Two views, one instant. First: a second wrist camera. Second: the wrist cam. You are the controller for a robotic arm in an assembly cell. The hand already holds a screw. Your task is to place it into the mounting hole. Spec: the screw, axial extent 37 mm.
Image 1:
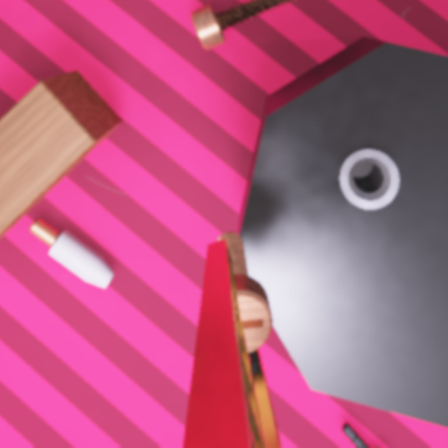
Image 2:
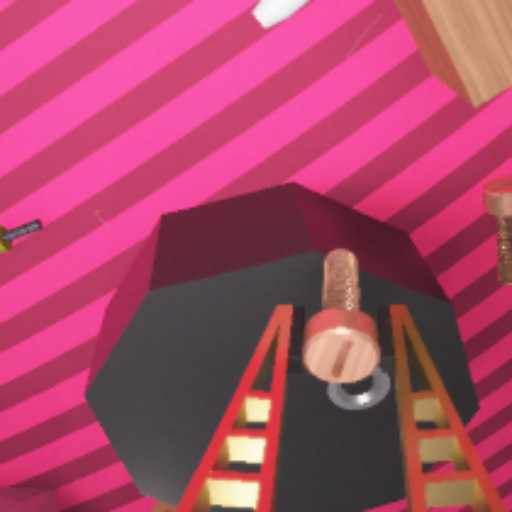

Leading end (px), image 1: [229, 244]
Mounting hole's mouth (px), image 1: [369, 179]
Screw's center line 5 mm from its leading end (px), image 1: [230, 253]
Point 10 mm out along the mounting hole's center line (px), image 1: [375, 188]
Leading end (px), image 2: [341, 261]
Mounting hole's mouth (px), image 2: [359, 387]
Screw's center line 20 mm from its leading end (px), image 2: [341, 309]
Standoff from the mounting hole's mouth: 3.6 mm
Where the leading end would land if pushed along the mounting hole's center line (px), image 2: [338, 255]
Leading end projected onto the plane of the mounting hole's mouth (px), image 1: [230, 239]

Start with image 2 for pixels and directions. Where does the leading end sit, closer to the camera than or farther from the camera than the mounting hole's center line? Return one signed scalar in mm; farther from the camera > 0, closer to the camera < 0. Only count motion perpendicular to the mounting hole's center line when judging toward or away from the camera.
-43.6

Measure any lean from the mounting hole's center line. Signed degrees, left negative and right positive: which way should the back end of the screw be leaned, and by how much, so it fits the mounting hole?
+10°

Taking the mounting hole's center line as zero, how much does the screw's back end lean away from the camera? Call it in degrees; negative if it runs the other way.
+2
